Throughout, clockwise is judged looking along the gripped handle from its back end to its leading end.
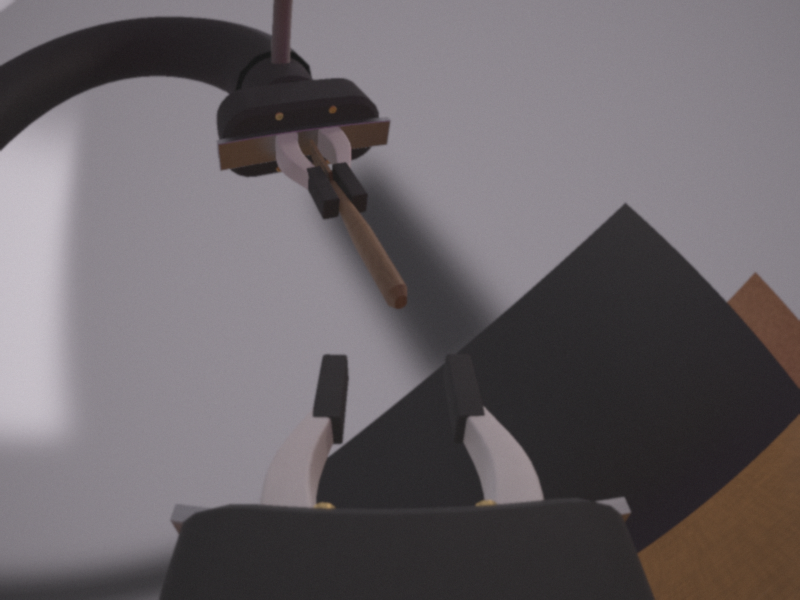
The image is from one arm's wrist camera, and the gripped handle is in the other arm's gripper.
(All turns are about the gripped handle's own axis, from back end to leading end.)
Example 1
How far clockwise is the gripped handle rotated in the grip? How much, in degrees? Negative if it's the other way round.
9
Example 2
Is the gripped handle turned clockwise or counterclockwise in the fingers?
Clockwise
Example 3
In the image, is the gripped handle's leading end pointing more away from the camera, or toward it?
Toward
